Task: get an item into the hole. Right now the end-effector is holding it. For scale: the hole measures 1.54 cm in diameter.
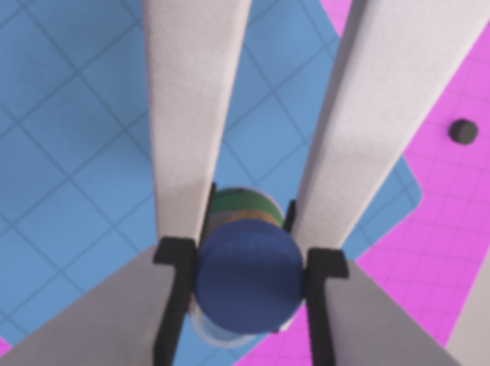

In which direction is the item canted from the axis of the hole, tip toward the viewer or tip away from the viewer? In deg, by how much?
0°

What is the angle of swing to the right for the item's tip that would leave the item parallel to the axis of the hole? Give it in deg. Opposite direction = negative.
0

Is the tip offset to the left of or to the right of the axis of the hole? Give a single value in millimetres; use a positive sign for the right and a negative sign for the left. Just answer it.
4.1

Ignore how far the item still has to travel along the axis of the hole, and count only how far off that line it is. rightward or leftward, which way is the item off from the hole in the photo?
rightward

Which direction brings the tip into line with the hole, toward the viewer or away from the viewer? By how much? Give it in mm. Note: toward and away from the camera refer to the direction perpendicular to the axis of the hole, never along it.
Away, 33.2 mm

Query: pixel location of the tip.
(252, 238)

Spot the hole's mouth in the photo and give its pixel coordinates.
(225, 316)

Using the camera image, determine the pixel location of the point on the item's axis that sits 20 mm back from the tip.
(249, 278)

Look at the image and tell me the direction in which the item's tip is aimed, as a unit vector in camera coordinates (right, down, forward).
[0.10, -0.35, 0.93]

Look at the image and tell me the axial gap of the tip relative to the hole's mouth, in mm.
25.7 mm

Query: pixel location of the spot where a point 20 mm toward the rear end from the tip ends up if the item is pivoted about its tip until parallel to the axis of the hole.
(248, 279)

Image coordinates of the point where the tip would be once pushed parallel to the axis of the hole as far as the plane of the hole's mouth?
(255, 199)

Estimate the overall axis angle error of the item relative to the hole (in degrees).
0°
